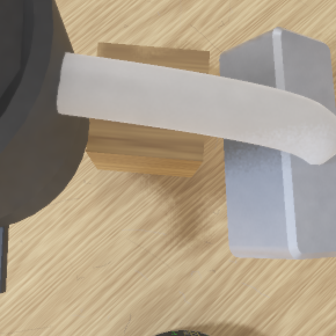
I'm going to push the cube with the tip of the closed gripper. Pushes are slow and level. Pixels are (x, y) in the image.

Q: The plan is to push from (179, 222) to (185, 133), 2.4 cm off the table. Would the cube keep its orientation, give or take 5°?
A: No

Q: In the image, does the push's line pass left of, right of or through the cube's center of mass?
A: Right of it

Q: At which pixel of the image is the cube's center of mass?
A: (148, 115)

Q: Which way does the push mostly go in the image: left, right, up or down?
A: up
